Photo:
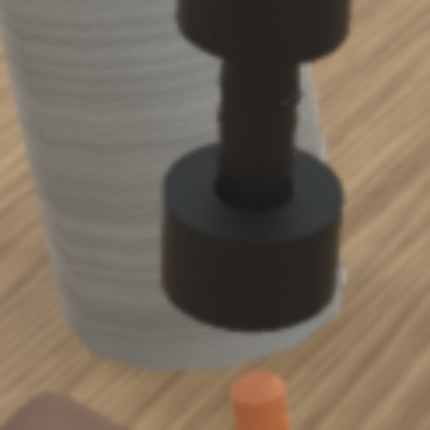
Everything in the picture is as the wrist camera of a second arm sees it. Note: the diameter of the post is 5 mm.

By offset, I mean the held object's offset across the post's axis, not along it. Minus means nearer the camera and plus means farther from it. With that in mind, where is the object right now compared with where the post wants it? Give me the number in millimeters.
+1.4 mm

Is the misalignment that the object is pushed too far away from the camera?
Yes

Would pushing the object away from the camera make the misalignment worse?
Yes

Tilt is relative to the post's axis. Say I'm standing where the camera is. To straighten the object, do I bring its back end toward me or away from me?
Away

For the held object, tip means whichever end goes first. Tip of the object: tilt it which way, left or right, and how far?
8° to the right

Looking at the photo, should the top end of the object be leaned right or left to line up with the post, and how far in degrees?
Left, 8°
